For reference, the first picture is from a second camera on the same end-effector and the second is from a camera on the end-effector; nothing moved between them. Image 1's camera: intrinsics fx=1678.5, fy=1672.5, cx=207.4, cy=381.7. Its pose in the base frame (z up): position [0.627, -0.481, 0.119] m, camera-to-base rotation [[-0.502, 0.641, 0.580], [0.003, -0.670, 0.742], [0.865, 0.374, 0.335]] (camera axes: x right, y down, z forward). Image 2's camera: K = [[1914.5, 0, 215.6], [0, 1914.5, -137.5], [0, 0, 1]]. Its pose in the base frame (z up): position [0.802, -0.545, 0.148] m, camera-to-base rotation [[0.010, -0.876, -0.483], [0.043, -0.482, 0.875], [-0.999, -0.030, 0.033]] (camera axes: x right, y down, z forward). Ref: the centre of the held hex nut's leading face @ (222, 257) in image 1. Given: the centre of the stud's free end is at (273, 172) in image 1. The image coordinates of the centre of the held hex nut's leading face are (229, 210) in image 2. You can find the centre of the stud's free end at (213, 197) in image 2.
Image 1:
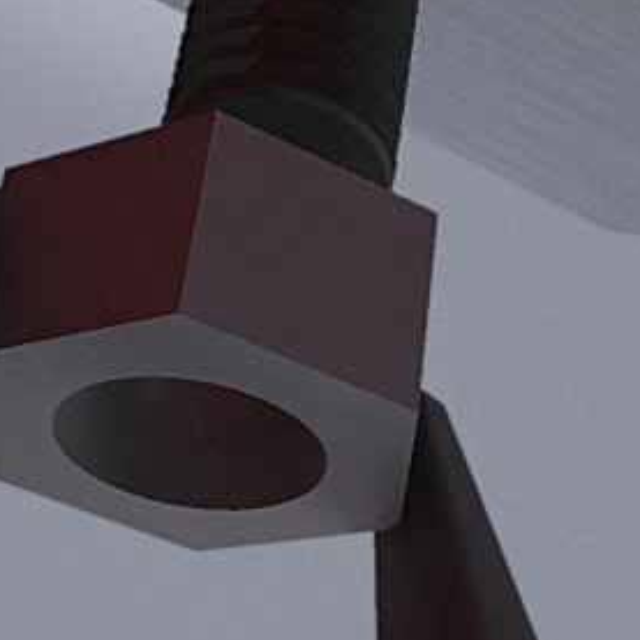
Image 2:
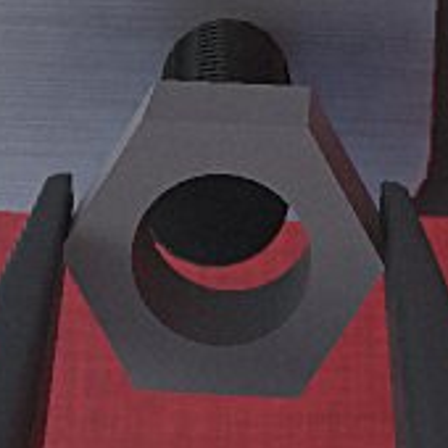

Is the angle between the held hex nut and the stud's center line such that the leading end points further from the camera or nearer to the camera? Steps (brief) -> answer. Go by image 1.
If it were straight, the held hex nut would be seen about 55° from end-on
It's seen about 56° from end-on
Its rear end leans 56 - 55 = 1° further from the camera, so its leading end points nearer to the camera
So: nearer
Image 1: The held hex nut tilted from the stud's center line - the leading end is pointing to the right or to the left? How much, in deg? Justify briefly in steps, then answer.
Leading end at (222, 257)
10 mm back along its center line: (198, 395)
If it were straight, that would be at (195, 392)
The difference has a component of 3.1 px to the right
At about 16.83 px/mm, that's 3.1 / 16.83 = 0.2 mm
Its rear end leans asin(0.2 / 10) = 1° that way, so its leading end points to the left
So: 1° left
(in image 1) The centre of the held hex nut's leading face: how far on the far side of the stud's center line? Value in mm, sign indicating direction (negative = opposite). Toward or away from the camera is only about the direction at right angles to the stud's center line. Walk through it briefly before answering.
Image 1: leading end at (222, 257), stud at (273, 172)
Image 2: leading end at (229, 210), stud at (213, 197)
Let g be the gap along the axis, d the offset away from image 1's camera, and s the offset to the right in image 1
s ≈ -2.2 mm
In image 1 it looks 5.8 mm out along the axis: 0.78 g + 0.62 d + 0.01 s = 5.8
In image 2 it looks 1.1 mm out along the axis: 0.34 g - 0.83 d + 0.44 s = 1.1
Solving: g = 7.1 mm, d = 0.4 mm
So: 0.4
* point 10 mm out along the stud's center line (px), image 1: (249, 298)
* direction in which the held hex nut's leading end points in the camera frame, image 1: [0.15, -0.86, 0.49]
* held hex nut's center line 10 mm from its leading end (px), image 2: (223, 246)
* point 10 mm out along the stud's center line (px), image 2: (209, 233)
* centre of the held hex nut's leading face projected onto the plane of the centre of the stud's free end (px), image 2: (232, 185)
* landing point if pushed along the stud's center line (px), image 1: (239, 170)
